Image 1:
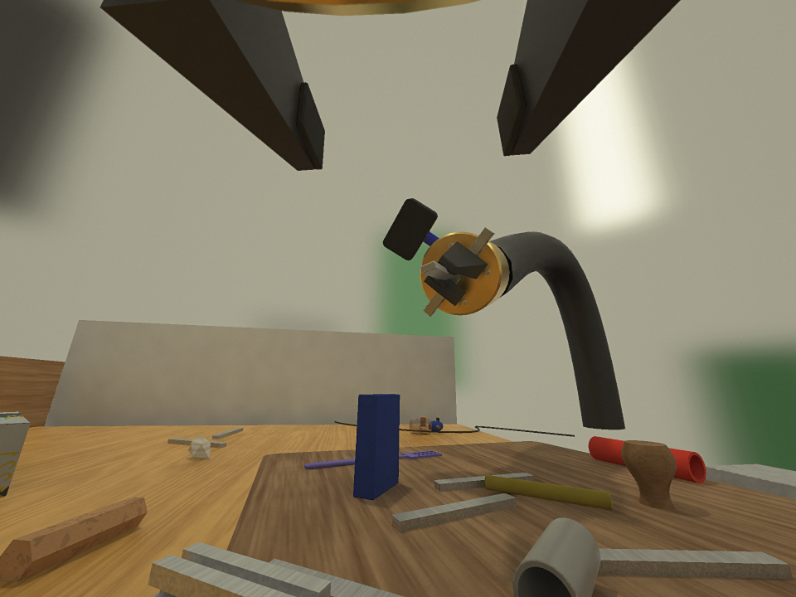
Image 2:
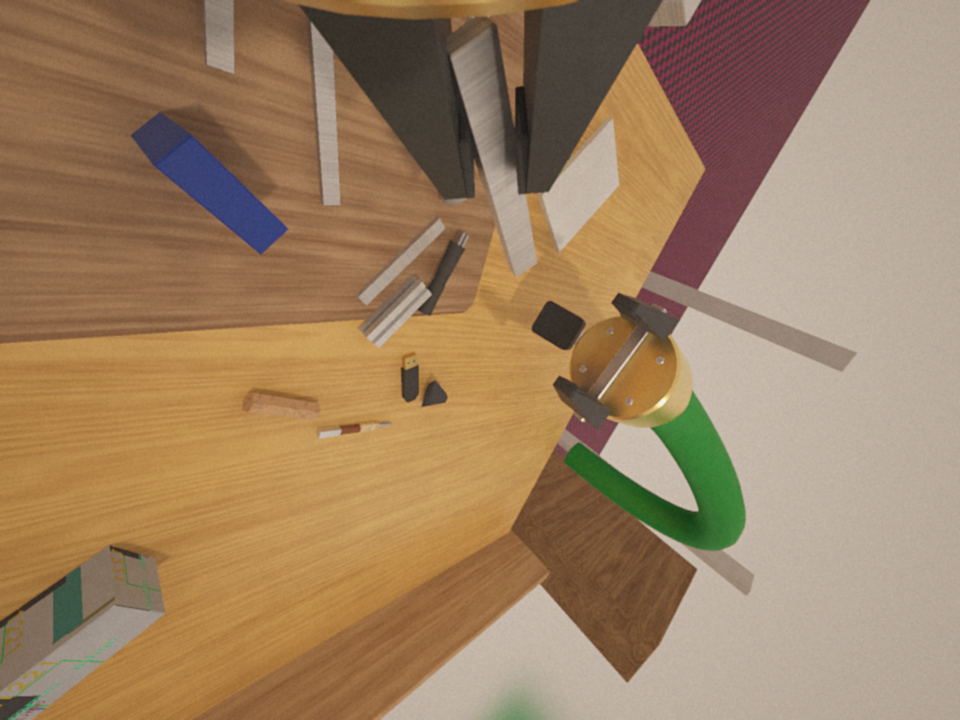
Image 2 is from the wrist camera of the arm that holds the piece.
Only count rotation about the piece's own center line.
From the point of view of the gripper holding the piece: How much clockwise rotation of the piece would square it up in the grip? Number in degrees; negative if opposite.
30
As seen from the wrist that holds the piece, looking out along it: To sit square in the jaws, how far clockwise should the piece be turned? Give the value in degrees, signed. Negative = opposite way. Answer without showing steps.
30
